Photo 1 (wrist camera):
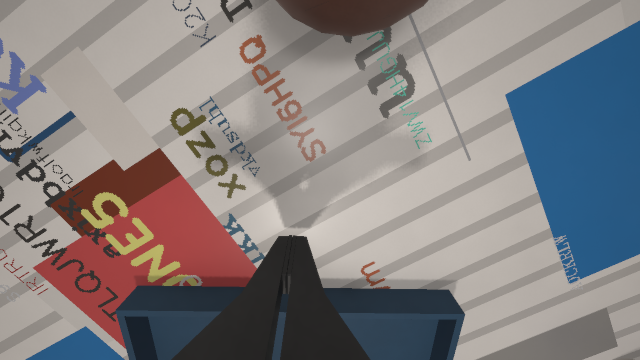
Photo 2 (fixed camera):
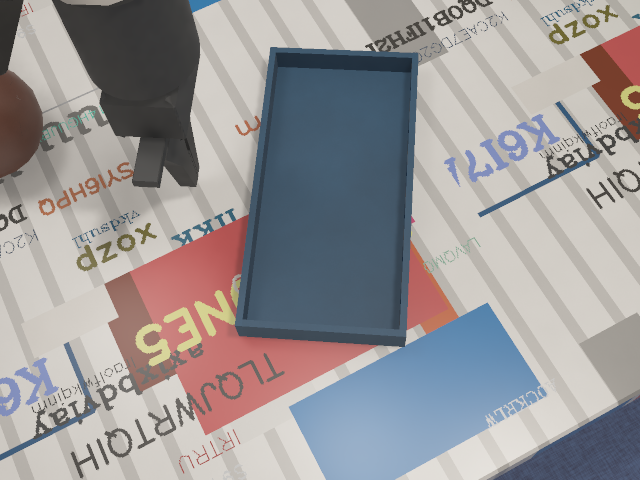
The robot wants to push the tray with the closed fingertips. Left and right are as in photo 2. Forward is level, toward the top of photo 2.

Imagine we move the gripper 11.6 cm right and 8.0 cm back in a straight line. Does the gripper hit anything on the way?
Yes
